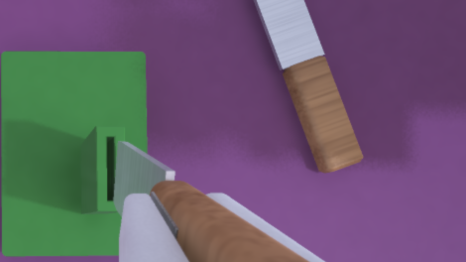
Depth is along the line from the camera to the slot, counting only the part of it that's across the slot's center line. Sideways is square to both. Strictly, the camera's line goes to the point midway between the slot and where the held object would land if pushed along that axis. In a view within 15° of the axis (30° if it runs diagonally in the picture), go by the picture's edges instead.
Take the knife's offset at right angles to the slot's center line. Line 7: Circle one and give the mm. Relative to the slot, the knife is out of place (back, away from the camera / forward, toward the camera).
Forward, toward the camera, 1.5 mm

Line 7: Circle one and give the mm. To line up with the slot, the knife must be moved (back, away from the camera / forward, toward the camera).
Back, away from the camera, 1.5 mm

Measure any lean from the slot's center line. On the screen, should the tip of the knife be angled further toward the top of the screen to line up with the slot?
No

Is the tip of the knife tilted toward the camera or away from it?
away

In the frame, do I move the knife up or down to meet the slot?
up

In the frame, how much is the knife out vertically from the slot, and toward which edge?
2.5 mm, toward the bottom edge
